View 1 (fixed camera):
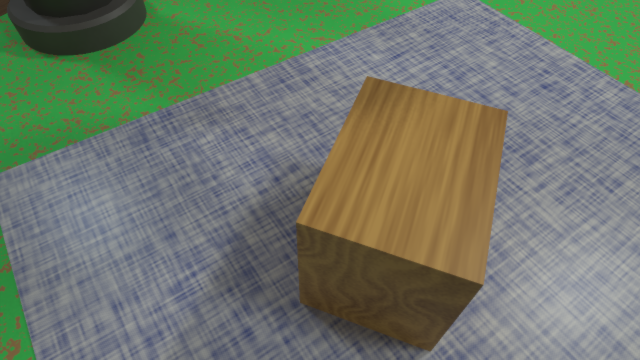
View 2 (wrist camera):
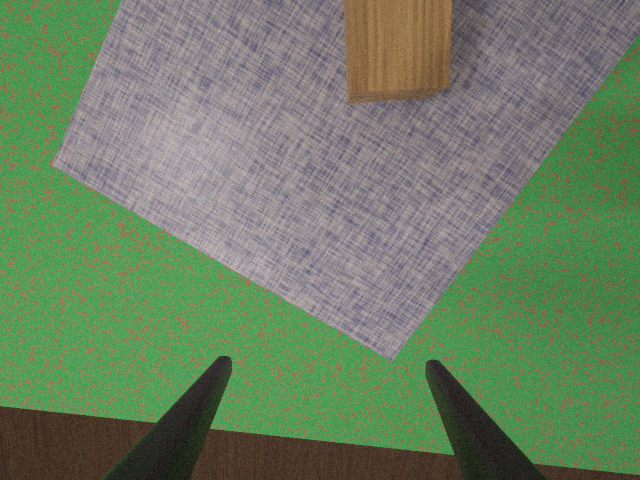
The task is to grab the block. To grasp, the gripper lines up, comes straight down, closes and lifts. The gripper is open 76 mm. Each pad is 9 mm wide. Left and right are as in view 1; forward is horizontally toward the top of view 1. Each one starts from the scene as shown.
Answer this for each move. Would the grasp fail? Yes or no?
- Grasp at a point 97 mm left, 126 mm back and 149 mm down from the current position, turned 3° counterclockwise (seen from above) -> No
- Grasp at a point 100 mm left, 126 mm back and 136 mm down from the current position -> No
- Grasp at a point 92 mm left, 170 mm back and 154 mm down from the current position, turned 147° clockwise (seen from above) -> Yes
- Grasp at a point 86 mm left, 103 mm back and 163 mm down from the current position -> No
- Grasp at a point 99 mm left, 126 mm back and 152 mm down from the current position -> No
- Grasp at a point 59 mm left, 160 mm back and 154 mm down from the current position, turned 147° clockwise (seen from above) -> Yes
